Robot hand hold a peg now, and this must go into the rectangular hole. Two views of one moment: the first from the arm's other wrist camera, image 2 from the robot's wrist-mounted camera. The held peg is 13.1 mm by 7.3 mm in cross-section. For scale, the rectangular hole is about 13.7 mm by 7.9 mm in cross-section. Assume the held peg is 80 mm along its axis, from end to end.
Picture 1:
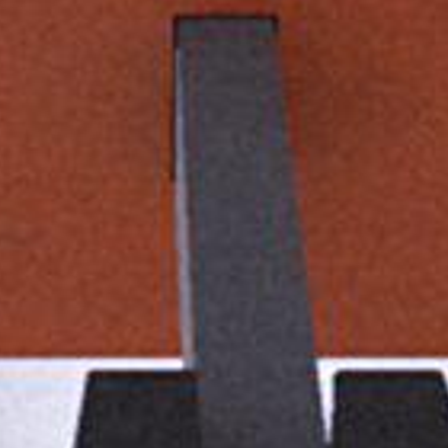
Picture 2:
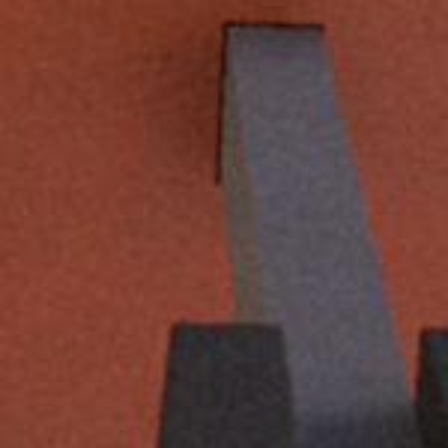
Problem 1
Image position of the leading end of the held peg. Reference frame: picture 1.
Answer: [223, 101]
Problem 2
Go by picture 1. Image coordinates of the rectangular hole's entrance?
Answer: [223, 100]
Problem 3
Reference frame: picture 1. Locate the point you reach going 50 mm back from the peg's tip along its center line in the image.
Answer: [249, 415]
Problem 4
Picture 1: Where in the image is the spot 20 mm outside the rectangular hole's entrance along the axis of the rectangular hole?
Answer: [232, 210]
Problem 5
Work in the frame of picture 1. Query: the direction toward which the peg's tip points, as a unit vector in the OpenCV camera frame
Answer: [0.00, -0.50, 0.86]
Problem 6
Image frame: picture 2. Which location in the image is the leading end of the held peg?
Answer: [269, 106]
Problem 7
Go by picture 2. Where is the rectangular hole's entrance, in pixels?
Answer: [269, 105]
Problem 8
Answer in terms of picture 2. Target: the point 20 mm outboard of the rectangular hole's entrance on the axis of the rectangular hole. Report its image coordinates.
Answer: [286, 200]
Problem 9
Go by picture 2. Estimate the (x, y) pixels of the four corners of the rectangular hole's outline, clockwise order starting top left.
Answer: [222, 21], [324, 24], [314, 187], [215, 185]
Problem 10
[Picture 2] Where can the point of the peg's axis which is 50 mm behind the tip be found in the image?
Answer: [319, 391]
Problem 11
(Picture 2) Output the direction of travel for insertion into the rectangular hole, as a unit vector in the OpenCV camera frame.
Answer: [-0.05, -0.30, 0.95]
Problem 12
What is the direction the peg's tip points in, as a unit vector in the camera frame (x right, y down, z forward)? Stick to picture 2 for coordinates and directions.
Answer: [-0.05, -0.31, 0.95]
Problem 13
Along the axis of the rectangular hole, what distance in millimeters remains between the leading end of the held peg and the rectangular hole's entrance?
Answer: 0.2 mm
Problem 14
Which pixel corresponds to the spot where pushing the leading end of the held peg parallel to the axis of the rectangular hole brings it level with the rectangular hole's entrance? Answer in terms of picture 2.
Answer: [269, 105]
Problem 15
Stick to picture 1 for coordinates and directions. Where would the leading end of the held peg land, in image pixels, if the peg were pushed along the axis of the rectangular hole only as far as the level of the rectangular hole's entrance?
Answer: [223, 100]
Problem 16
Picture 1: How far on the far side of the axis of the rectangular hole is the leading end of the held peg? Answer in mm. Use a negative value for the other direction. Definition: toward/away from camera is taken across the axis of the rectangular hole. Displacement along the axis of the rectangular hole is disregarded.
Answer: 0.0
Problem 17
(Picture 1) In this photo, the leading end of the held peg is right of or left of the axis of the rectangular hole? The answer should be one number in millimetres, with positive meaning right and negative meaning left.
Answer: 0.0
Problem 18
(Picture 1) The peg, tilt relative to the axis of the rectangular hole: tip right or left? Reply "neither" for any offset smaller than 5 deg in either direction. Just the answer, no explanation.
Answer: neither
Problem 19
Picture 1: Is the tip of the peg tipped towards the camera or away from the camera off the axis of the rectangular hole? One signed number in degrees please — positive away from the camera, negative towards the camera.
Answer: 0
